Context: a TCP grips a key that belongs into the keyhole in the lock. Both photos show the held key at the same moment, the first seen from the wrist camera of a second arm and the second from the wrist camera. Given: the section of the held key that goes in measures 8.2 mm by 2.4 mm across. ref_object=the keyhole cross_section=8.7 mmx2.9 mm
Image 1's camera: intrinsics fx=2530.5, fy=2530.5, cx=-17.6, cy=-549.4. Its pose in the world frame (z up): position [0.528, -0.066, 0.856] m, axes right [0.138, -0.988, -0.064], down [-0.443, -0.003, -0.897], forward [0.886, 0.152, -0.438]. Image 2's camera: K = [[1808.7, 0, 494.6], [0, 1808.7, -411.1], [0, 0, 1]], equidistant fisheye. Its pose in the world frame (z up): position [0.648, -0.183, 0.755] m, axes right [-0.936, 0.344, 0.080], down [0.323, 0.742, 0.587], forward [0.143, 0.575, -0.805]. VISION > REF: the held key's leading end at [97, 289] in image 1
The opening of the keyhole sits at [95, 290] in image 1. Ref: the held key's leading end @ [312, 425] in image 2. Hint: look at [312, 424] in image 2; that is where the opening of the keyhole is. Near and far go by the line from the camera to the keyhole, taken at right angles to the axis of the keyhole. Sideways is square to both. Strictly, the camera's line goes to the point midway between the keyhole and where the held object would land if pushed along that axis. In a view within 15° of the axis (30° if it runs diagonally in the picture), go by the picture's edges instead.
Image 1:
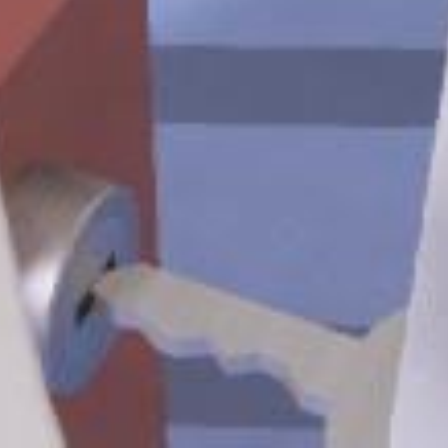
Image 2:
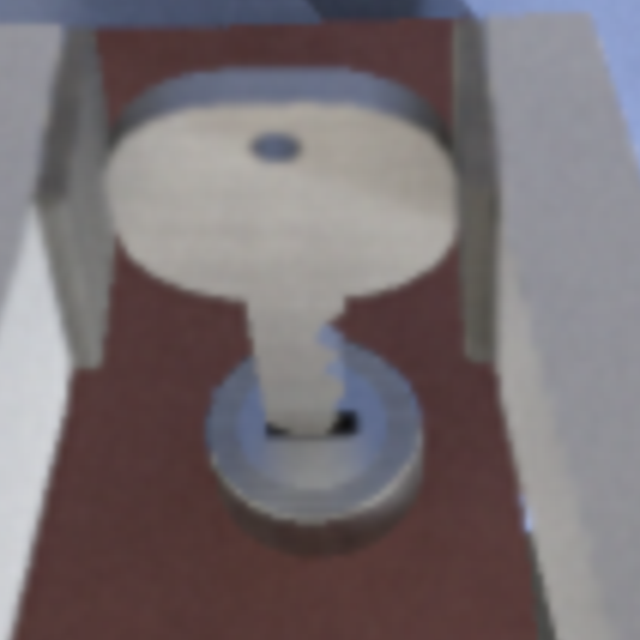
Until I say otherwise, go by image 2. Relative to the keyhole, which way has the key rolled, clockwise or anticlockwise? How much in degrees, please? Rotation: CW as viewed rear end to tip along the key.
1° clockwise
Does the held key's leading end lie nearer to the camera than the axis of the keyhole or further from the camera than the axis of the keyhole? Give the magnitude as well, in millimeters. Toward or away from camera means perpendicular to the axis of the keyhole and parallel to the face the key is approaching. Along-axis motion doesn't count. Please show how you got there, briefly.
Image 2: tip at [312, 425], keyhole at [312, 424]
Image 1: tip at [97, 289], keyhole at [95, 290]
Let g be the gap along the axis, d the offset away from image 2's camera, and s the offset to the right in image 2
s ≈ 0.0 mm
In image 2 it looks 0.0 mm out along the axis: 0.47 g + 0.88 d = 0.0
In image 1 it looks 0.1 mm out along the axis: 0.94 g + 0.28 d - 0.2 s = 0.1
Solving: g = 0.1 mm, d = -0.1 mm
Final answer: 0.1 mm nearer
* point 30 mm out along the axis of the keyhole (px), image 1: [385, 392]
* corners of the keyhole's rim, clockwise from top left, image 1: [114, 249], [116, 271], [76, 331], [74, 309]
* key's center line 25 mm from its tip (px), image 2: [294, 289]
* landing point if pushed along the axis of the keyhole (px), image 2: [312, 425]
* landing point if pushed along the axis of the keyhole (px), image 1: [95, 289]
